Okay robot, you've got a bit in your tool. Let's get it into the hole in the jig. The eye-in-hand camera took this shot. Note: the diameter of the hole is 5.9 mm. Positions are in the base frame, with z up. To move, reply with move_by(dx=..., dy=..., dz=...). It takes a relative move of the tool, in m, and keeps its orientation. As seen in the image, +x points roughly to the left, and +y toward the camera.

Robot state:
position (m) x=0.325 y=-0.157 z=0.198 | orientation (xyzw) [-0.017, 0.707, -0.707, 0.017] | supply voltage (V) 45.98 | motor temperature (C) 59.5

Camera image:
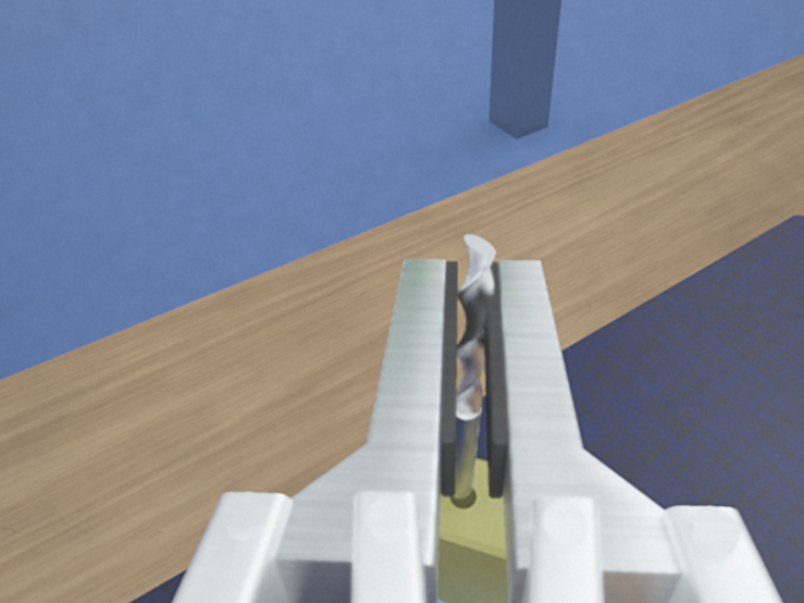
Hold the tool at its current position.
move_by(dx=0.000, dy=0.000, dz=0.000)
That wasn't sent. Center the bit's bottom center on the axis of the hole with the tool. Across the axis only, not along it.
move_by(dx=-0.001, dy=0.000, dz=0.000)
